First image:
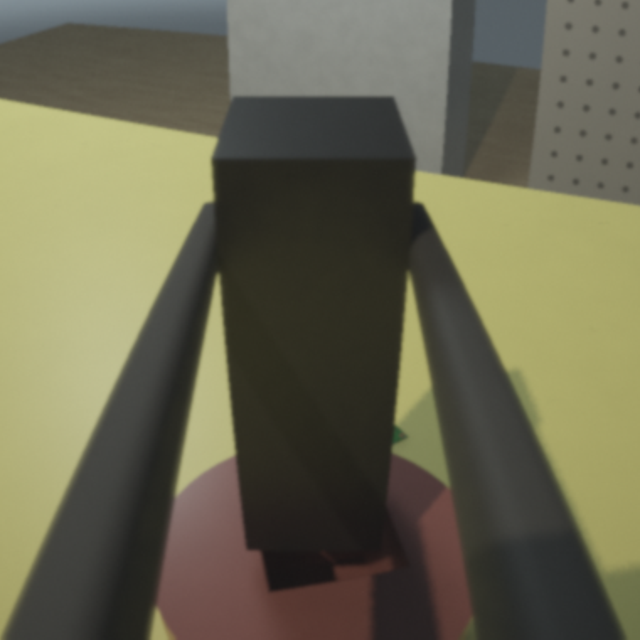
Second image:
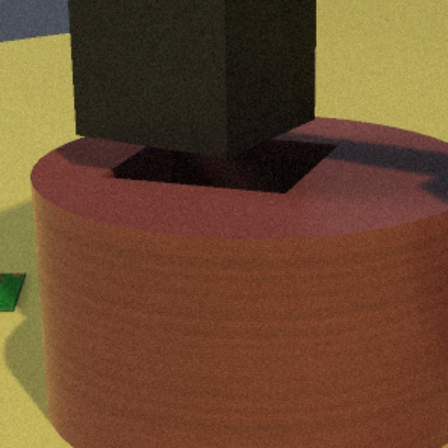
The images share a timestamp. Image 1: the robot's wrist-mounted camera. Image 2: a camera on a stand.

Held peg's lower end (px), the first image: (313, 501)
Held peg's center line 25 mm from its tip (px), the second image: (194, 10)
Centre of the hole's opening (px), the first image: (324, 527)
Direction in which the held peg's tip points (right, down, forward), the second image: [0.00, 0.87, 0.49]
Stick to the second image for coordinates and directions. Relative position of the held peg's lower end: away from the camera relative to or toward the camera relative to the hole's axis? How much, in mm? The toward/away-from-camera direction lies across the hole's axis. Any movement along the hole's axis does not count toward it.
Toward, 0.5 mm
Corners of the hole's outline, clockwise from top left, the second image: (104, 176), (171, 131), (336, 145), (283, 192)
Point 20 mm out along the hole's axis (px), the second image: (222, 69)
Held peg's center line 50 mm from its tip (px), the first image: (313, 385)
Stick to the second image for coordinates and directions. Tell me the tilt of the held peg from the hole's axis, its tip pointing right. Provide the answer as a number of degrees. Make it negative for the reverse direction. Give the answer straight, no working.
0.0
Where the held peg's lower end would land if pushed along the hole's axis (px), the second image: (198, 161)
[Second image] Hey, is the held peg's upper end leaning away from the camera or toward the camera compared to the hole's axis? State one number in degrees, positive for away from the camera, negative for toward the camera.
0.0
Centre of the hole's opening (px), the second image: (223, 160)
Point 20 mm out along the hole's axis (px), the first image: (325, 488)
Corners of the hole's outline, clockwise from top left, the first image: (249, 488), (371, 470), (408, 565), (270, 590)
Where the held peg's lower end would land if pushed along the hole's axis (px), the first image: (313, 516)
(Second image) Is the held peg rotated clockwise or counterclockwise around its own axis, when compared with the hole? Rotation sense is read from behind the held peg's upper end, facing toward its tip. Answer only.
Clockwise
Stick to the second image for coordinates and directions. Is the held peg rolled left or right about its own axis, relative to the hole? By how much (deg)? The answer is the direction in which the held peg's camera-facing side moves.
Left, 12.0 deg
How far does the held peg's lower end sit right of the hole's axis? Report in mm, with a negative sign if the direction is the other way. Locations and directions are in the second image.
-5.8
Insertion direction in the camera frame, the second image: [0.00, 0.87, 0.49]
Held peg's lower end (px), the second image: (197, 127)
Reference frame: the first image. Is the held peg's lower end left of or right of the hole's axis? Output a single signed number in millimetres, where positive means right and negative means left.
-3.5
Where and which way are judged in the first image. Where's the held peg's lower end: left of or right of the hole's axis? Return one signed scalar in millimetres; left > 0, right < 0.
3.5
